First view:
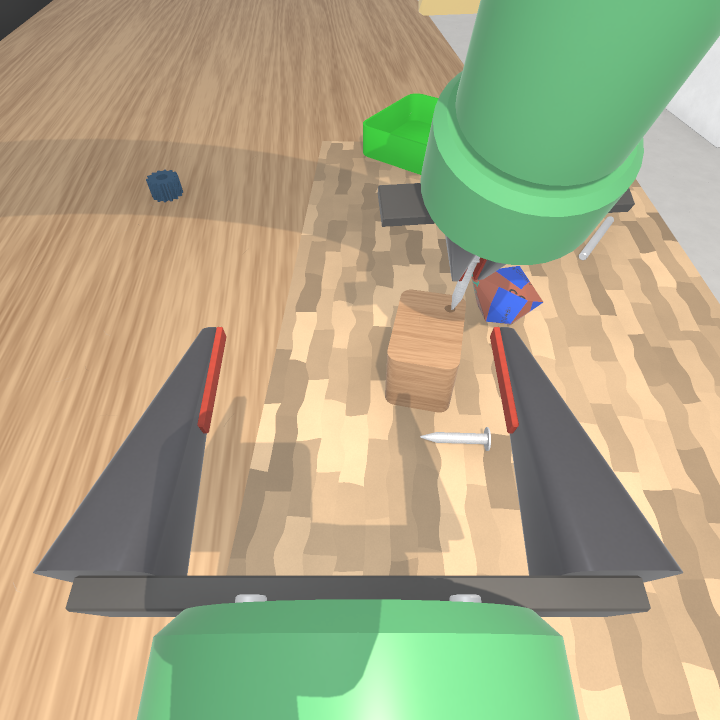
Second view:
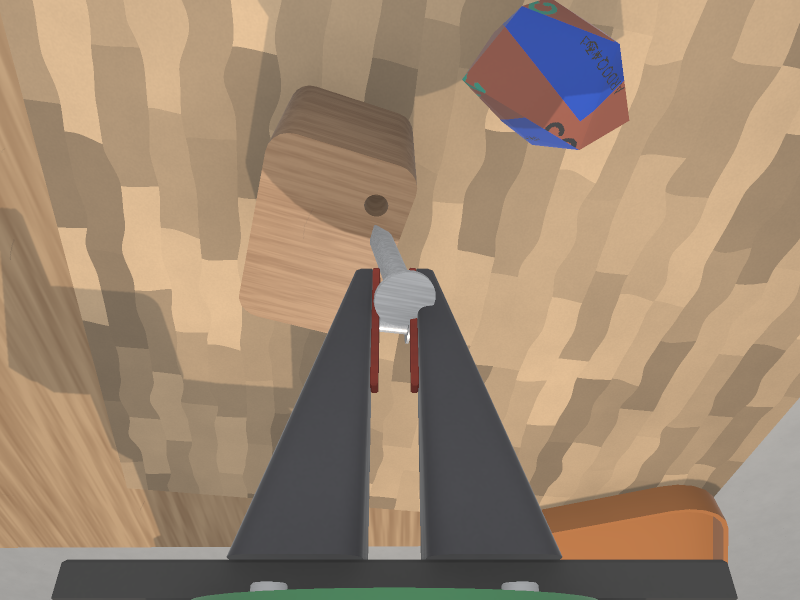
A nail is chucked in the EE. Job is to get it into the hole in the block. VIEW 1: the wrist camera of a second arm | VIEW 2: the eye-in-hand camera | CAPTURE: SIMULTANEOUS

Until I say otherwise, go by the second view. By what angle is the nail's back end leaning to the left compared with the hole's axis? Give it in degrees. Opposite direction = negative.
-11
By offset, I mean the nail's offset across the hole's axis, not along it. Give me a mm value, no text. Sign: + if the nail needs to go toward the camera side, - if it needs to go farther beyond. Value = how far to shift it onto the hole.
4
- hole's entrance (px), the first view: (450, 308)
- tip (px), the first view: (452, 309)
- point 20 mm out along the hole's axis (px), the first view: (454, 282)
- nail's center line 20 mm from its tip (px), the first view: (463, 281)
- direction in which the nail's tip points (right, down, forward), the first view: [-0.18, 0.71, 0.68]
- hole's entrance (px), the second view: (376, 205)
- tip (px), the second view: (375, 226)
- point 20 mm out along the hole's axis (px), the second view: (373, 244)
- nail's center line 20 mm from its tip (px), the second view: (389, 261)
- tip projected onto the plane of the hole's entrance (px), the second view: (375, 220)
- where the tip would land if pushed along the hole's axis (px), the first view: (451, 313)
